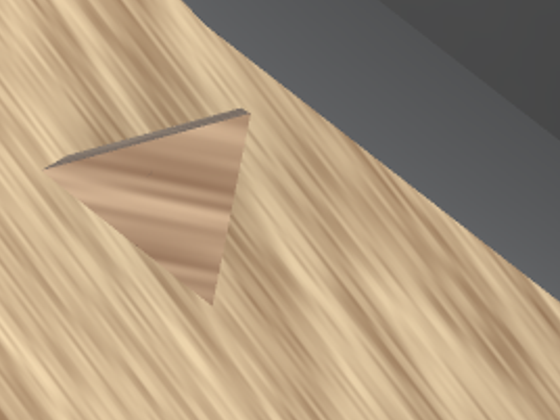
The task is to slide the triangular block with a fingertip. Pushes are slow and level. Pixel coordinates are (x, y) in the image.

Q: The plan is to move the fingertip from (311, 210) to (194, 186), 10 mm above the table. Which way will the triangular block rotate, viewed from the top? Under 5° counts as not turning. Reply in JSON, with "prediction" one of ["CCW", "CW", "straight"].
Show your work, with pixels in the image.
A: In the image, it goes mostly left.
The center of mass is at (170, 185). Projected to the push's height, it's at (171, 181).
The push's line passes through the center of mass.
Pushing left, through the center of mass, slides it with almost no turn.
Answer: {"prediction": "straight"}
